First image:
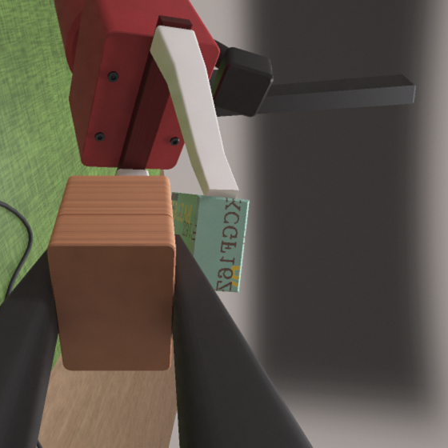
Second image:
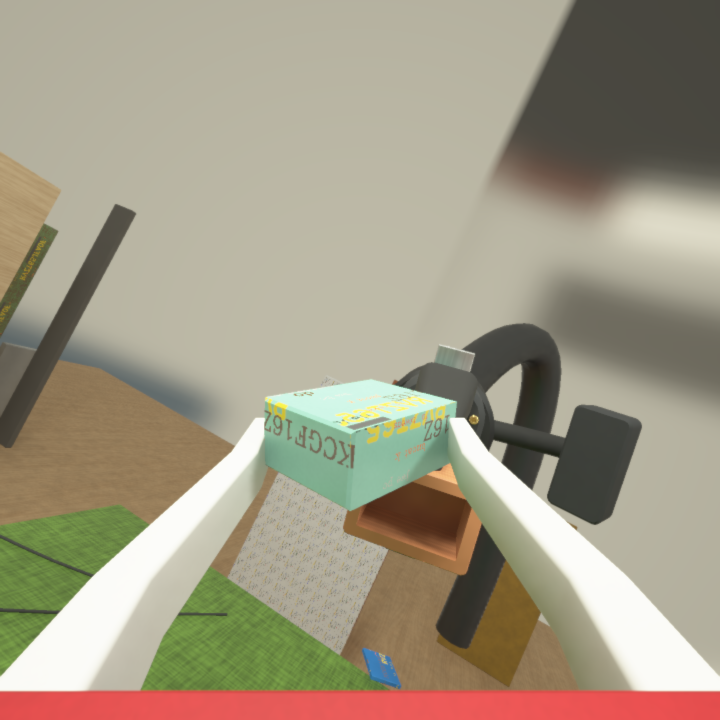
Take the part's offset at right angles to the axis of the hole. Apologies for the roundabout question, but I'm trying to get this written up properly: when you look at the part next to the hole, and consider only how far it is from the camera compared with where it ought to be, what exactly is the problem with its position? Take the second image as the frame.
It's too close to the camera
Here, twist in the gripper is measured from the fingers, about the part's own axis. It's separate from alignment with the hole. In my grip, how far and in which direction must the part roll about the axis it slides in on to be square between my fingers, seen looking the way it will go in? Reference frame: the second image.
6° counterclockwise
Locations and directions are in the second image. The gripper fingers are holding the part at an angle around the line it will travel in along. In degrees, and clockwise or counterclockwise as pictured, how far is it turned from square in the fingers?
6 degrees, clockwise
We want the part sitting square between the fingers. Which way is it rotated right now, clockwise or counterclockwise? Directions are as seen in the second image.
Right now it's rotated clockwise, by 6°.
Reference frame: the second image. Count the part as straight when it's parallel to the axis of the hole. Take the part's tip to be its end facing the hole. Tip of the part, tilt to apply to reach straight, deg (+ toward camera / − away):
-12°
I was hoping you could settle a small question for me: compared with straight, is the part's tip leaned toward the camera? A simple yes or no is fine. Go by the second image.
Yes
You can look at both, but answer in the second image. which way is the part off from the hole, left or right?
left
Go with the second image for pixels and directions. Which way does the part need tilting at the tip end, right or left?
Left
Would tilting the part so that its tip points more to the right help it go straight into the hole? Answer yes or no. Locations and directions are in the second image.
no
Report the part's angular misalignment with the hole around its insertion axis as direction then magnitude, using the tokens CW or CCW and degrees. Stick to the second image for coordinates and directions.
CCW 8
